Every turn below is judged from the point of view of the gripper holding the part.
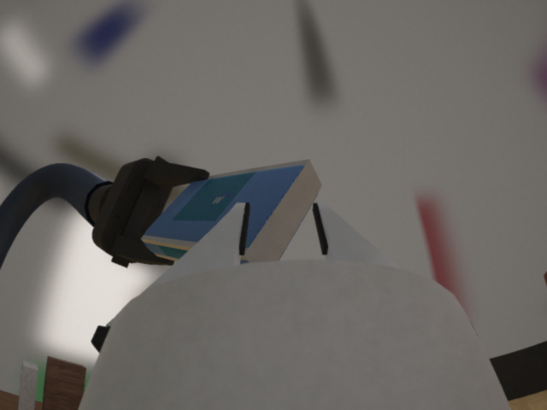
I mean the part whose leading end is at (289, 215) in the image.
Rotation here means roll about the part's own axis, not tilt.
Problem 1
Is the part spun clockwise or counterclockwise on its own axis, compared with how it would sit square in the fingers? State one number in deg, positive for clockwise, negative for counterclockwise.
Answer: -22

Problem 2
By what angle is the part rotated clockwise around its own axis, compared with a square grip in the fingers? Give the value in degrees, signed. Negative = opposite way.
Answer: -22
